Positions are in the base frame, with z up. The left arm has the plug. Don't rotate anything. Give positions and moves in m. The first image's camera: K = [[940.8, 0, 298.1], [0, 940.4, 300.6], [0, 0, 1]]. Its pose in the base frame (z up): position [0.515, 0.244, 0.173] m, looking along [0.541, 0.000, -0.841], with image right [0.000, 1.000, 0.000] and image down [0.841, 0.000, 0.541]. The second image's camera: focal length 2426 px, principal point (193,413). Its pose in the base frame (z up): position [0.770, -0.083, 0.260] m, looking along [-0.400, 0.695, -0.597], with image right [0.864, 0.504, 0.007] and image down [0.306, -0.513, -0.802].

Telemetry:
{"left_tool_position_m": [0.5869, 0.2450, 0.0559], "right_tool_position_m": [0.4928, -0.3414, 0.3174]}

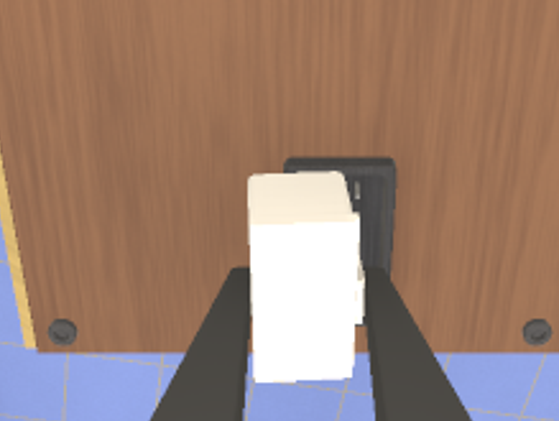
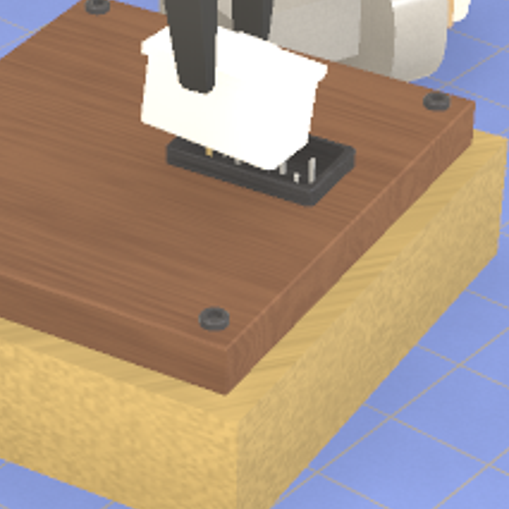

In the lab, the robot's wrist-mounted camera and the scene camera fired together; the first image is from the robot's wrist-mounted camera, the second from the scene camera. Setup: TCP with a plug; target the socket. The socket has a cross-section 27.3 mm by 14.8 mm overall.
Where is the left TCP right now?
[0.5869, 0.2450, 0.0559]

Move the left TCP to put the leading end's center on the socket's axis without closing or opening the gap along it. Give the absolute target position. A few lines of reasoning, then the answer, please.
Now at [0.5869, 0.2450, 0.0559]
Move by [0.0037, 0.0070, 0.0000]
x: 0.5869 + 0.0037 = 0.5906
y: 0.2450 + 0.0070 = 0.2520
z: 0.0559 + 0.0000 = 0.0559
=> [0.5906, 0.2520, 0.0559]
